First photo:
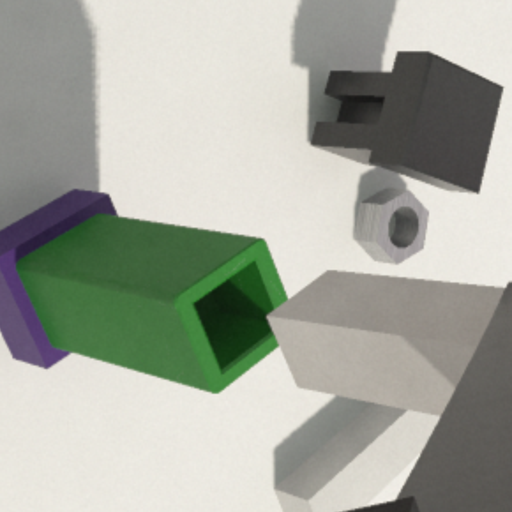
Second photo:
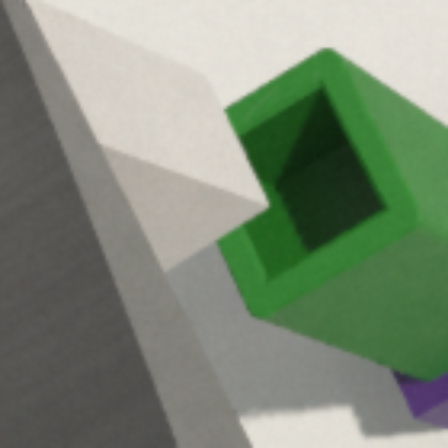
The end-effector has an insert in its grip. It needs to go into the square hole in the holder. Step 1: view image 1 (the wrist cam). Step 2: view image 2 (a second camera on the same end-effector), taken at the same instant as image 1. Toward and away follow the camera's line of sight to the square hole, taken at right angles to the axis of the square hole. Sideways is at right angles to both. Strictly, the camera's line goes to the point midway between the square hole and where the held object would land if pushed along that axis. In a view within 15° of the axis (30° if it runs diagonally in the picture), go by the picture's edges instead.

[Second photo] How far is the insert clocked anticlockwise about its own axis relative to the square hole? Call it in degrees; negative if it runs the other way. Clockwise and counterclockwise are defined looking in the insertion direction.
0
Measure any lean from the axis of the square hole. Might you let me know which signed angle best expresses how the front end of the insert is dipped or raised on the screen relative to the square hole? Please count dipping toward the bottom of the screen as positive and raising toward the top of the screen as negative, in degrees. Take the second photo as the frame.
-2°
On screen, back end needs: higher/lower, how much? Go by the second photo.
Higher, 2°
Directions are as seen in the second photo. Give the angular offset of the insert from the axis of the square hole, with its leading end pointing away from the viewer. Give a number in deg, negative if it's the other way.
-2
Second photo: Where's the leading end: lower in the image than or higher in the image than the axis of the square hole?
lower
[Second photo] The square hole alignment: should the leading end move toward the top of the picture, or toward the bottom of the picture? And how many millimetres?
5.0 mm up
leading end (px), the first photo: (312, 327)
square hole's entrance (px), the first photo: (240, 314)
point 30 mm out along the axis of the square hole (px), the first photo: (341, 336)
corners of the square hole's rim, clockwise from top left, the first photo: (195, 303), (256, 260), (282, 325), (223, 370)
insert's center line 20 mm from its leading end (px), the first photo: (387, 338)
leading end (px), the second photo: (179, 177)
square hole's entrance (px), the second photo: (292, 179)
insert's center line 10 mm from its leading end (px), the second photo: (134, 160)
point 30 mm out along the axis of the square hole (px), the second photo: (187, 125)
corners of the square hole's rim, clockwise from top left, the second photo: (207, 153), (319, 85), (382, 208), (265, 277)
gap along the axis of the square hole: 27.6 mm
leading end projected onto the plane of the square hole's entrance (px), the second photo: (277, 223)
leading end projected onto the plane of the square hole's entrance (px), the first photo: (220, 307)
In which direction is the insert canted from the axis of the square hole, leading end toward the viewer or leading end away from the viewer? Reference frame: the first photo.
away
